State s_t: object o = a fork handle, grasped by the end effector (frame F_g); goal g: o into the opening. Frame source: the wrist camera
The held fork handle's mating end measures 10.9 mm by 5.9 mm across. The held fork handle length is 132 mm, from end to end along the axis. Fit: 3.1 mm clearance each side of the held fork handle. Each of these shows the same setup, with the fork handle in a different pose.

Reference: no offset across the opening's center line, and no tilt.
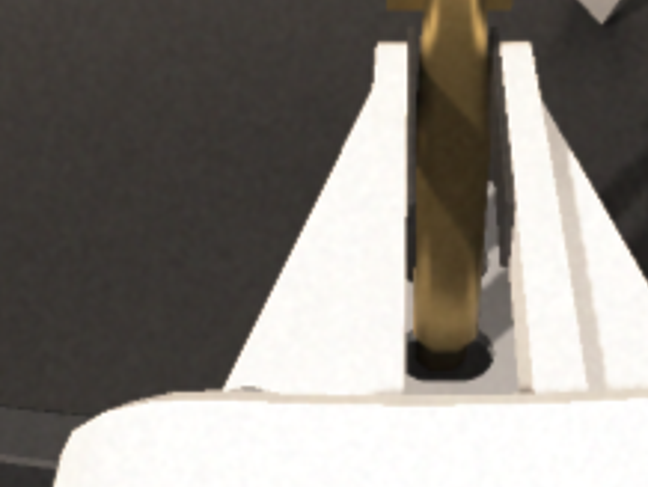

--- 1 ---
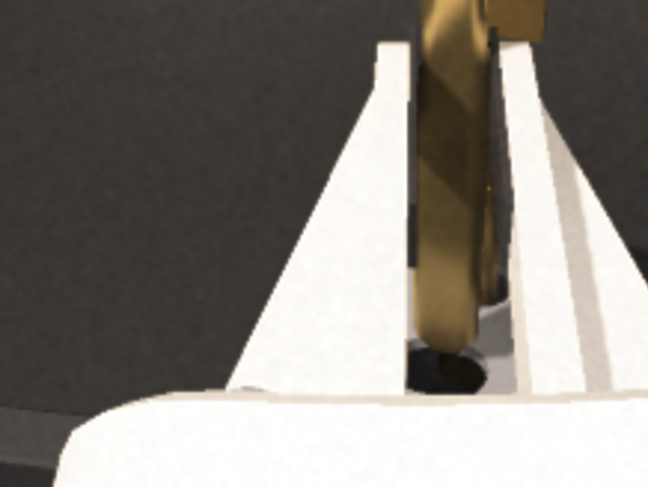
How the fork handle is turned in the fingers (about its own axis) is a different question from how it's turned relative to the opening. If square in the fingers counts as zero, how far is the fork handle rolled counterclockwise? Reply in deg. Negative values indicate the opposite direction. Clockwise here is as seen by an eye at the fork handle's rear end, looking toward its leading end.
-16
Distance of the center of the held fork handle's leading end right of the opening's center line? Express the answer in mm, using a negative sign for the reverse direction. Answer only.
1
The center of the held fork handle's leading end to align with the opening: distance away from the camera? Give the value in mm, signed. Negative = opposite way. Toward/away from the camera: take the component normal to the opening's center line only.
-1
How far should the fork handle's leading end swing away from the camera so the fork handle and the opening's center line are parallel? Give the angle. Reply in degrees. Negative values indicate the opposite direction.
0
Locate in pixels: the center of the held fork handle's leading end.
(445, 343)
